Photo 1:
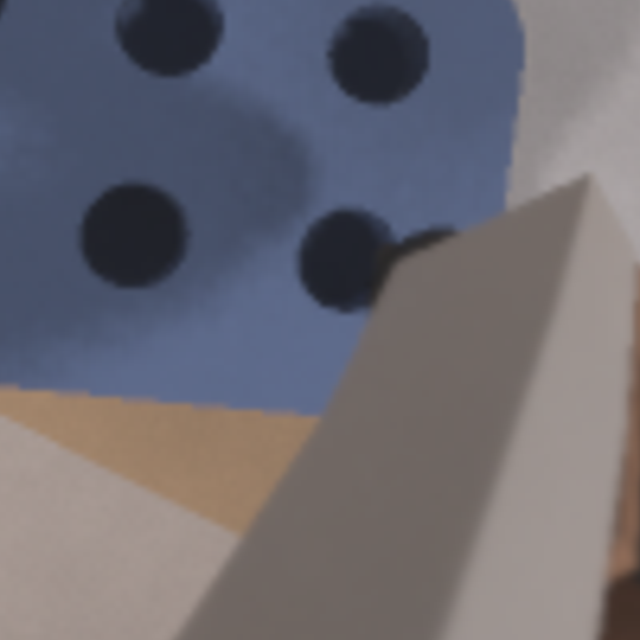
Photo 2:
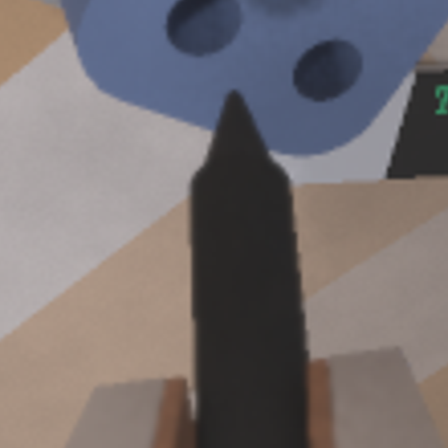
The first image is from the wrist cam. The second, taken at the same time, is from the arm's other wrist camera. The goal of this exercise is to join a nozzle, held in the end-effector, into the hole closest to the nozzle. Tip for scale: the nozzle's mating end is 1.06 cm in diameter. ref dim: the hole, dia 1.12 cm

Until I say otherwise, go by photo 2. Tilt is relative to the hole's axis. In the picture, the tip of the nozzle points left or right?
right

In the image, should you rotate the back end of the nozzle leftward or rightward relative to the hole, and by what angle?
Rightward, 13.1°

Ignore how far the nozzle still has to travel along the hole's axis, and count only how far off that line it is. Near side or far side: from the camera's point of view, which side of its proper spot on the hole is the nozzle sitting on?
Far side

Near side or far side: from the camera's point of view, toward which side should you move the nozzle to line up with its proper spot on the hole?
Near side

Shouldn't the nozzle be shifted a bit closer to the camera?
Yes
